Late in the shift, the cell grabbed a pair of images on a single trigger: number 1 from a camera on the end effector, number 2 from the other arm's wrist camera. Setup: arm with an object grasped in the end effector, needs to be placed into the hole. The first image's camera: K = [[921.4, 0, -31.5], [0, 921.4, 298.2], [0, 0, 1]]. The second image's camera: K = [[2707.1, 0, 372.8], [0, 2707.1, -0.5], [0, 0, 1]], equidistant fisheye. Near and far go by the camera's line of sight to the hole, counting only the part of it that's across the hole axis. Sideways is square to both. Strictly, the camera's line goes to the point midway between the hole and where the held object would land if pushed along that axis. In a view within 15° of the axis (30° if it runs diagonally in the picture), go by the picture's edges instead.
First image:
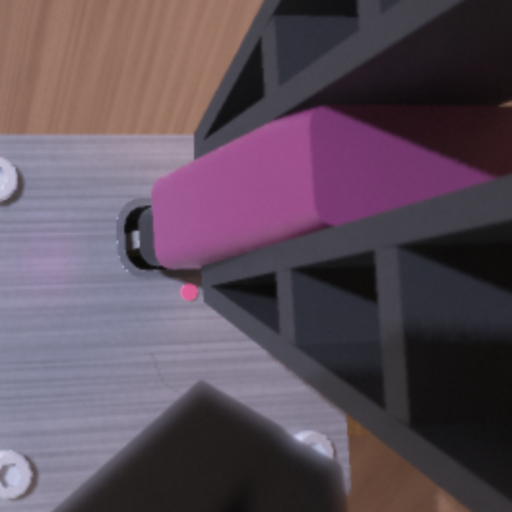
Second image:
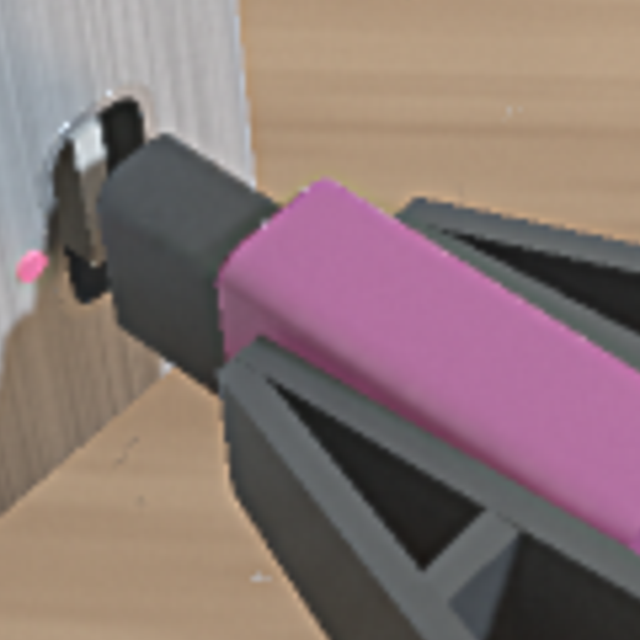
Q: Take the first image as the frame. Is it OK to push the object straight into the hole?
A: Yes. It's lined up and straight, so guide it straight in.
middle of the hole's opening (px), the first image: [185, 237]
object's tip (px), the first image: [197, 235]
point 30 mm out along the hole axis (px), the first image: [323, 193]
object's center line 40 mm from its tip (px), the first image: [423, 165]
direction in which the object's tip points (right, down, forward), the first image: [-0.18, 0.06, 0.98]
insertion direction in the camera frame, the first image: [-0.18, 0.06, 0.98]
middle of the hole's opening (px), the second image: [106, 202]
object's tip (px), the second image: [143, 232]
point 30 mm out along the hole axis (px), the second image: [478, 454]
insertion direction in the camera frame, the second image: [-0.75, -0.44, 0.49]
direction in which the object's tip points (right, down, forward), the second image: [-0.75, -0.44, 0.49]
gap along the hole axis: 3.6 mm
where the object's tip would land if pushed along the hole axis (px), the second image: [102, 204]
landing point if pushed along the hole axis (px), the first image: [184, 239]
